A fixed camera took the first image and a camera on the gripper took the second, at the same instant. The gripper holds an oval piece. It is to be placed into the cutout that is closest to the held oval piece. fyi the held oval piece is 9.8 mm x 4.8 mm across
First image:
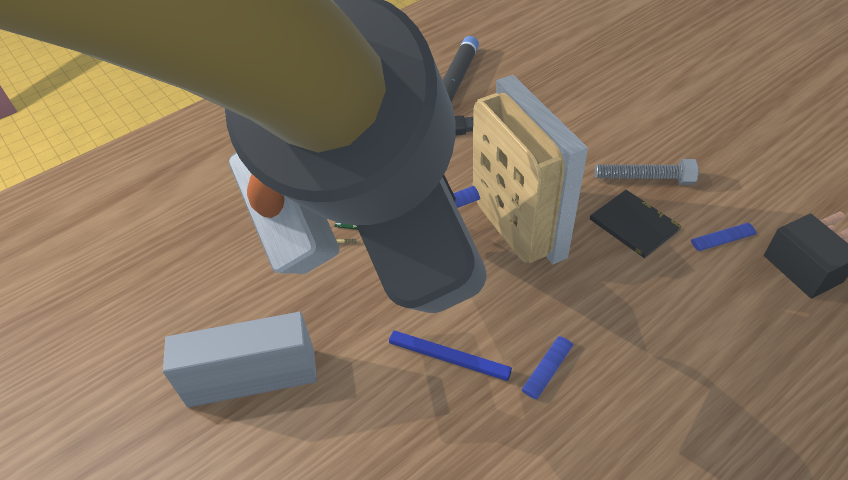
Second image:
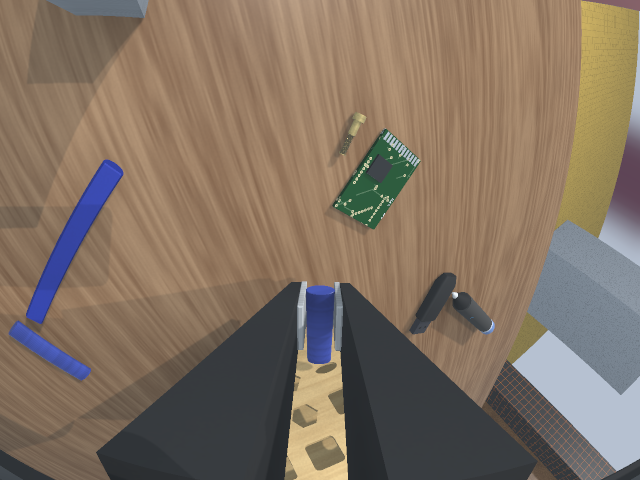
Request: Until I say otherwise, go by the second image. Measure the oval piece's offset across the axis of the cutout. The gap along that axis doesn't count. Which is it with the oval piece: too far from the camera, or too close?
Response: Too close to the camera, 1 mm.
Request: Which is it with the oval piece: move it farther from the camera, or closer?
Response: Move it farther from the camera, 1 mm.
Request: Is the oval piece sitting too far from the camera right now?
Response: No
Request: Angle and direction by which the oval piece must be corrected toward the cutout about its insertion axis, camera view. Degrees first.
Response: 26° counterclockwise
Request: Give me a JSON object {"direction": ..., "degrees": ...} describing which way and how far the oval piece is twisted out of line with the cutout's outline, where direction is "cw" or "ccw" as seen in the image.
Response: {"direction": "cw", "degrees": 26}
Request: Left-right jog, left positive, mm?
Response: -3 mm
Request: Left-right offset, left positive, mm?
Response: 3 mm
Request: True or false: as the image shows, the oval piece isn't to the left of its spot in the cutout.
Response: False
